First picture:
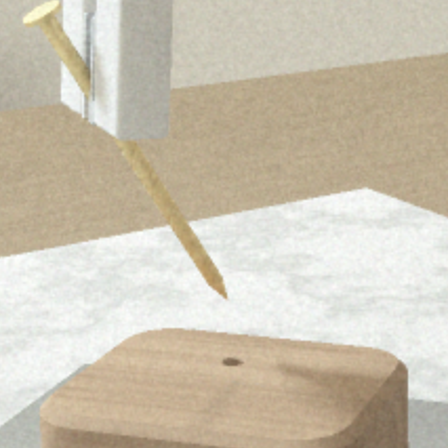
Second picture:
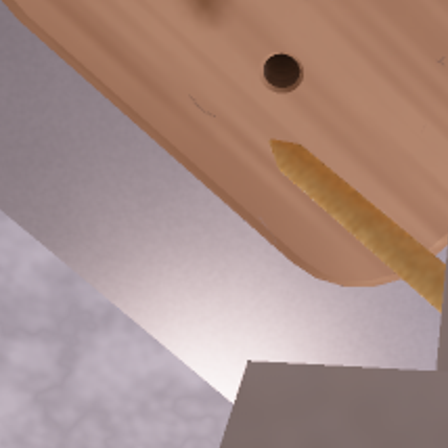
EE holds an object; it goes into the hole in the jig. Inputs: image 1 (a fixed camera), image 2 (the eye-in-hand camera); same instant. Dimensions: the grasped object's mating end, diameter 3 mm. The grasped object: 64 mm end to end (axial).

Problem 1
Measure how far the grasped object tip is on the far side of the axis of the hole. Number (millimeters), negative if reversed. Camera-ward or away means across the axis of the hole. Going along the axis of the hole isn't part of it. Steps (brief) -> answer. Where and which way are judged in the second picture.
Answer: The second picture: tip at [271, 141], hole at [281, 72]
The first picture: tip at [227, 299], hole at [233, 361]
Let g be the gap along the axis, d the offset away from the second picture's camera, and s the offset to the right in the second picture
s ≈ 0.4 mm
In the second picture it looks 6.5 mm out along the axis: 0.36 g + 0.93 d = 6.5
In the first picture it looks 11.5 mm out along the axis: 0.93 g + 0.36 d - 0.06 s = 11.5
Solving: g = 11.4 mm, d = 2.6 mm
=> 2.6
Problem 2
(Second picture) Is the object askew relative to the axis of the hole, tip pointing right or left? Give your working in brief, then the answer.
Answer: Tip at [271, 141]
20 mm back along its center line: [372, 227]
If it were straight, that would be at [250, 240]
The difference has a component of 117.0 px right
At about 12.28 px/mm, that's 117.0 / 12.28 = 9.5 mm
Its tail end leans asin(9.5 / 20) = 28° that way, so its tip points left
=> Left
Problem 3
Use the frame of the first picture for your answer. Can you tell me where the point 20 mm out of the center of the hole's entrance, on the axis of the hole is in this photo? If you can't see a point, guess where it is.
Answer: [230, 258]
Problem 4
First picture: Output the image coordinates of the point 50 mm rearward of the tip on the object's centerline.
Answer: [85, 80]
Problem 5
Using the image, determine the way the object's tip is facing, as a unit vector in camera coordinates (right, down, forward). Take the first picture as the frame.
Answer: [0.42, 0.80, 0.43]
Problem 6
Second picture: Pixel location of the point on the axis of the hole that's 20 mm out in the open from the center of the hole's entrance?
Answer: [263, 153]
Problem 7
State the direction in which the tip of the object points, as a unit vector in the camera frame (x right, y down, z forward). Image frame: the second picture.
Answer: [-0.52, -0.33, 0.79]
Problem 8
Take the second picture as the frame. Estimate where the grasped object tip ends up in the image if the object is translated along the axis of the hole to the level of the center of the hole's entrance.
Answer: [280, 95]
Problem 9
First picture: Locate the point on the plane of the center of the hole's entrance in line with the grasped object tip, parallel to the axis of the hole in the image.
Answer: [229, 356]
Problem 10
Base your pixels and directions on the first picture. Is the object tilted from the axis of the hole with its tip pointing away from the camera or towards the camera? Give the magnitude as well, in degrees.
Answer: Away, 11°
